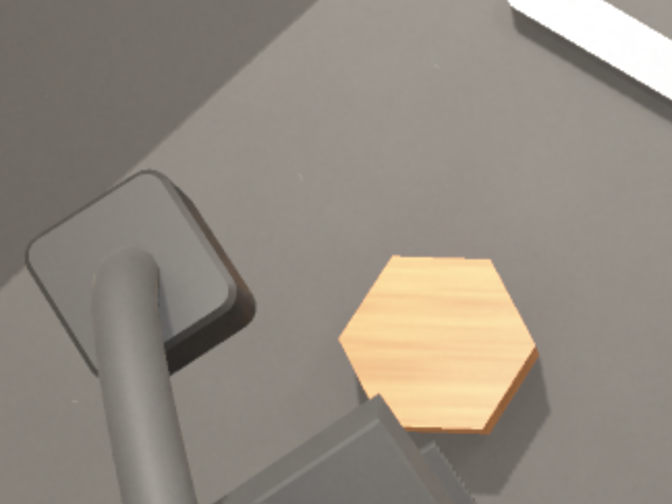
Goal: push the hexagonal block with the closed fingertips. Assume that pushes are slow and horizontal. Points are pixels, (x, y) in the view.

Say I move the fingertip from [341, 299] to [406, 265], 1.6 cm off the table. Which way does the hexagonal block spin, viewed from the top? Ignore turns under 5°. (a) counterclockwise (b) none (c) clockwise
c
